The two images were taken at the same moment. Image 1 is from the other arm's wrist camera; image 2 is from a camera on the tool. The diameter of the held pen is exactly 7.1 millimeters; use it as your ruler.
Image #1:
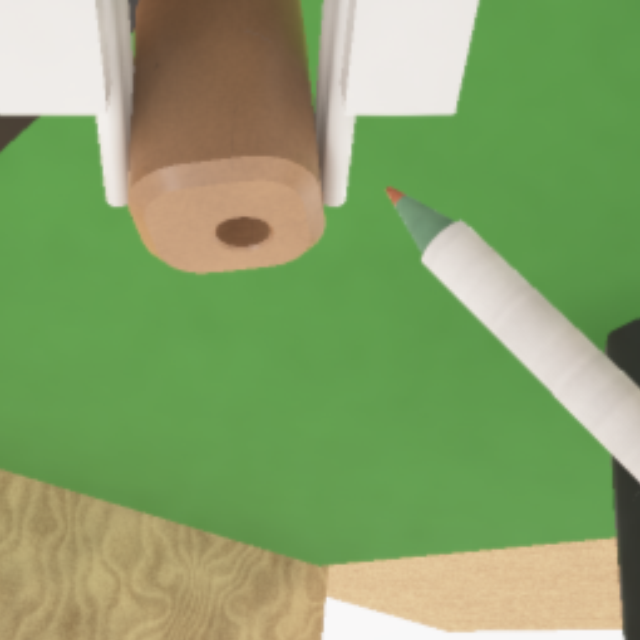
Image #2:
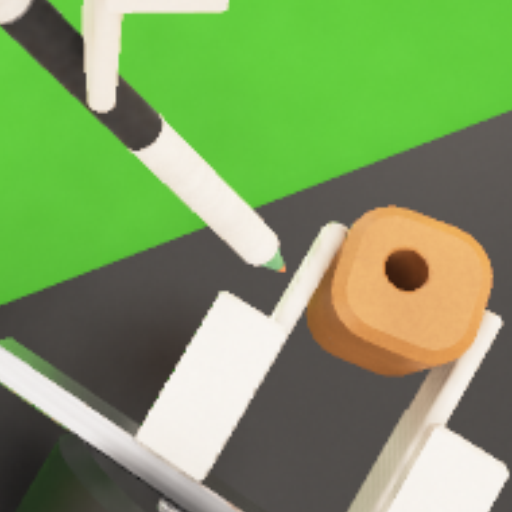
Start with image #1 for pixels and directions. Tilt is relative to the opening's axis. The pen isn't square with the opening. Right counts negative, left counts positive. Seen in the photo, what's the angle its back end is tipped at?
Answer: -34°
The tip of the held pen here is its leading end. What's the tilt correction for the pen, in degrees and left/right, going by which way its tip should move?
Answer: 34° right
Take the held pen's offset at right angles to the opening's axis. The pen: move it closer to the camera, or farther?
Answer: Farther
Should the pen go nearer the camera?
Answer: No
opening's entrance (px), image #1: x=243, y=234
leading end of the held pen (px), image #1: x=387, y=188
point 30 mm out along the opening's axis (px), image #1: x=252, y=445
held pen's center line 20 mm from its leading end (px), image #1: x=501, y=298
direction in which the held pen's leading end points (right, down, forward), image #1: [-0.59, -0.63, 0.51]
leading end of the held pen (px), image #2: x=284, y=270
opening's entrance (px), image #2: x=407, y=269
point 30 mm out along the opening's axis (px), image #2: x=449, y=239
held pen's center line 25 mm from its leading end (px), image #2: x=221, y=208
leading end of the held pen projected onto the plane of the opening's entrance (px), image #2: x=283, y=272
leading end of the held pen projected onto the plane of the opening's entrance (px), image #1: x=386, y=179
